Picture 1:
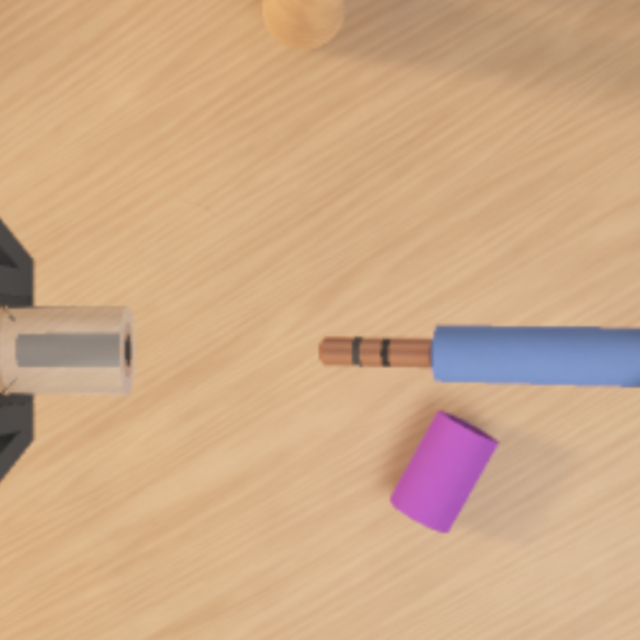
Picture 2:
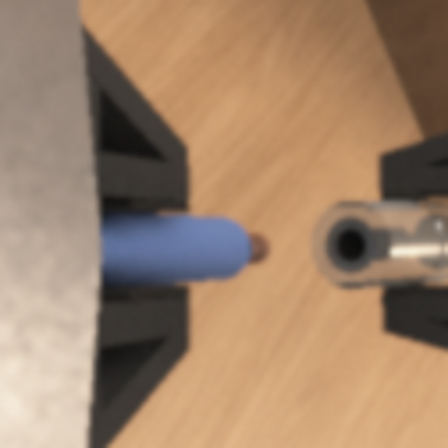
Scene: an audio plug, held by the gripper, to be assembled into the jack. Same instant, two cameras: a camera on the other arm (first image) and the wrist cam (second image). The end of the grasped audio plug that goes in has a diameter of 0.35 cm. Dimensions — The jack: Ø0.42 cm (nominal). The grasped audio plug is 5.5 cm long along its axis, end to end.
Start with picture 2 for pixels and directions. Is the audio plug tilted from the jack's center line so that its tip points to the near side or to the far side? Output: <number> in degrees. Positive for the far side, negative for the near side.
13
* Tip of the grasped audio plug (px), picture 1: (321, 351)
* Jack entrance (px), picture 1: (127, 350)
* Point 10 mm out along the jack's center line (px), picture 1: (207, 350)
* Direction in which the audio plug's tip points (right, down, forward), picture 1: [-0.92, -0.02, 0.40]
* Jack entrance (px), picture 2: (350, 245)
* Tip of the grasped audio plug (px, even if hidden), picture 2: (256, 248)
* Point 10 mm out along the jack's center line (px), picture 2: (314, 247)
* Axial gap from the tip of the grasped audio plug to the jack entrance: 24 mm
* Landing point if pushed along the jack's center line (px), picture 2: (350, 244)
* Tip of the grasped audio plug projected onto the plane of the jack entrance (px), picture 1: (127, 351)

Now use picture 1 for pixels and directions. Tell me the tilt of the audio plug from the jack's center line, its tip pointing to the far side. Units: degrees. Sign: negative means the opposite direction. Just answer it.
13

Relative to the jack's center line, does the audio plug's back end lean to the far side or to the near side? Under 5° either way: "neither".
Near side
